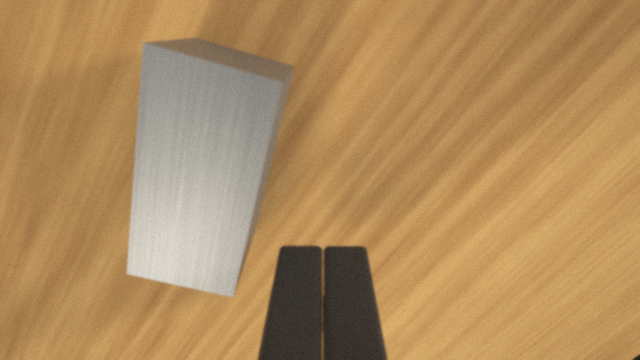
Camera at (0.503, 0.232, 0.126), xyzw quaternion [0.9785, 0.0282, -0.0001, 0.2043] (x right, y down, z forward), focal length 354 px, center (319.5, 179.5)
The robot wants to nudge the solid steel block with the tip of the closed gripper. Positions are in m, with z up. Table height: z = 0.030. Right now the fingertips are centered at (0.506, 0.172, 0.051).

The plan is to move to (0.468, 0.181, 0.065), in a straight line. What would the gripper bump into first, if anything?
The solid steel block

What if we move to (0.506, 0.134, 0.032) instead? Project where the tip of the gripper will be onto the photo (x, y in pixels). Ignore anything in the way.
(316, 327)

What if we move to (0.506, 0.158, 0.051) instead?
(320, 316)

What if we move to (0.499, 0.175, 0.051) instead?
(293, 265)

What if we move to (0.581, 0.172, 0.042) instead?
(580, 269)
